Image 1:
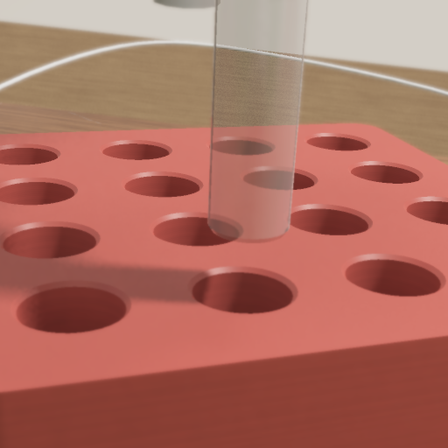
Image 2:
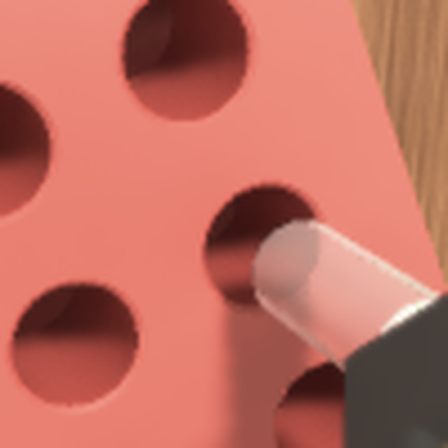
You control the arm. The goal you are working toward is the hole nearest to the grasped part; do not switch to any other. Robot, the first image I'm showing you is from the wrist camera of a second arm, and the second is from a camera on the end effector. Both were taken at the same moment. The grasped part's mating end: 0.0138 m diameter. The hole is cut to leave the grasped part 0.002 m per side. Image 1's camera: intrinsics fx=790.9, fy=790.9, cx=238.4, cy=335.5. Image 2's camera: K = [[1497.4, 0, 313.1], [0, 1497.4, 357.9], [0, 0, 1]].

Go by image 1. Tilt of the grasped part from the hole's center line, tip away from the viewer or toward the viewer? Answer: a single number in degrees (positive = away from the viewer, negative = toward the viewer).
0
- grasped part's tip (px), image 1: (248, 229)
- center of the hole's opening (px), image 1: (242, 288)
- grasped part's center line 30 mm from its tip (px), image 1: (259, 41)
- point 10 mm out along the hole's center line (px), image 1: (245, 235)
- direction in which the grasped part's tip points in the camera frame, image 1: [-0.05, 0.88, 0.48]
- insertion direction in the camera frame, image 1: [-0.05, 0.88, 0.48]
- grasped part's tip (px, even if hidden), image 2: (297, 268)
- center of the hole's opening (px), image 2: (265, 249)
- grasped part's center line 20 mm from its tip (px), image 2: (362, 313)
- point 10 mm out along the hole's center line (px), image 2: (293, 269)
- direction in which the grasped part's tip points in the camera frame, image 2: [-0.41, -0.33, 0.85]
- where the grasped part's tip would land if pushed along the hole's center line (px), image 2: (266, 247)
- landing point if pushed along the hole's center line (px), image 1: (244, 288)
